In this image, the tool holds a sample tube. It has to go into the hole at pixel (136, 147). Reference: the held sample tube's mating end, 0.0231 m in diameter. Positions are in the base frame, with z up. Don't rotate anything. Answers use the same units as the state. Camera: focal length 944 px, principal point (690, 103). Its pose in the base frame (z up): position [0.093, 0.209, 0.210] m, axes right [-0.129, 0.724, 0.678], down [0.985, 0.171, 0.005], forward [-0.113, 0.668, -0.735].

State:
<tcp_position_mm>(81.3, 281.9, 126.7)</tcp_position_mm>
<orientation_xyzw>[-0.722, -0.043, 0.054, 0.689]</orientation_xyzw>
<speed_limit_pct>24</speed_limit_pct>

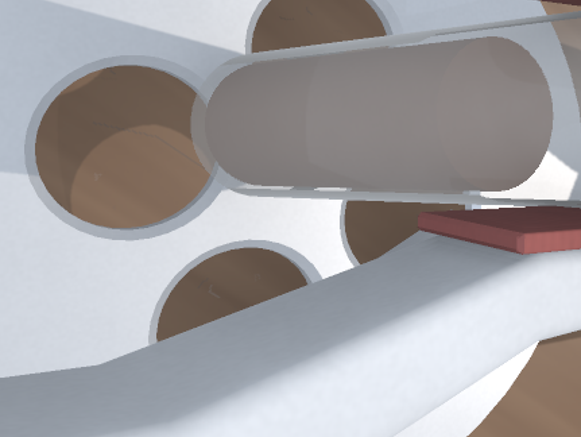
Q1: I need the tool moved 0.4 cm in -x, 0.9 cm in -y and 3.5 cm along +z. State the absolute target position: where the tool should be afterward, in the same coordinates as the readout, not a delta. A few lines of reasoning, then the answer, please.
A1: Now at (81.3, 281.9, 126.7)
Move by (-4.0, -9.0, 35.0)
x: 81.3 - 4.0 = 77.3
y: 281.9 - 9.0 = 272.9
z: 126.7 + 35.0 = 161.7
So: (77.3, 272.9, 161.7)

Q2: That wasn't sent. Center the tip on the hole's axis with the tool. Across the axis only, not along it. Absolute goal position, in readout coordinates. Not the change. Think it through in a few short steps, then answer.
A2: Now at (81.3, 281.9, 126.7)
Move by (6.1, -15.5, 0.0)
x: 81.3 + 6.1 = 87.4
y: 281.9 - 15.5 = 266.4
z: 126.7 + 0.0 = 126.7
So: (87.4, 266.4, 126.7)
